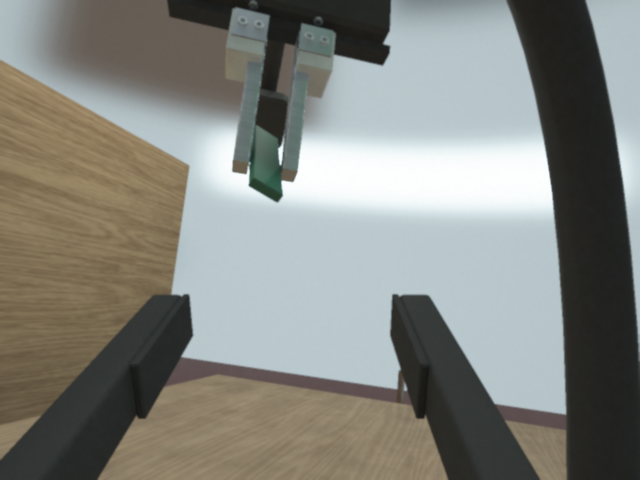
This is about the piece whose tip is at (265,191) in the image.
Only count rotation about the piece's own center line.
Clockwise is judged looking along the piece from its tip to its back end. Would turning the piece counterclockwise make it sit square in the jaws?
Yes

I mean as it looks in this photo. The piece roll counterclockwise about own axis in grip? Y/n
No

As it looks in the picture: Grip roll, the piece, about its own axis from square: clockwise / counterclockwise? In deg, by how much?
Clockwise, 24°
